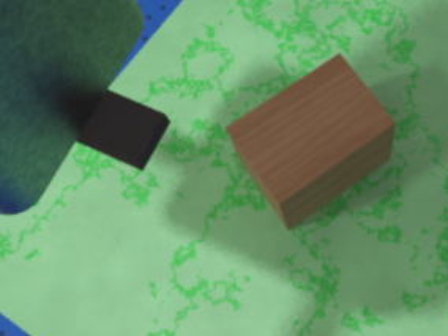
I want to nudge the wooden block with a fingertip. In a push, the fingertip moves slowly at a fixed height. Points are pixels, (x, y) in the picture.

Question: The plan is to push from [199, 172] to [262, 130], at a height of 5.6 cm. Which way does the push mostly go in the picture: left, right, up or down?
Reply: right

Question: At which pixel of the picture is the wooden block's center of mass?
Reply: [313, 144]

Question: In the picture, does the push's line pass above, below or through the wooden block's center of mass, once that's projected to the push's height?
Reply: Above it

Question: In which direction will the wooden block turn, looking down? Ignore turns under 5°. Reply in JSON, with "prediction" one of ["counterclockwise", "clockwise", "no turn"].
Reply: {"prediction": "clockwise"}
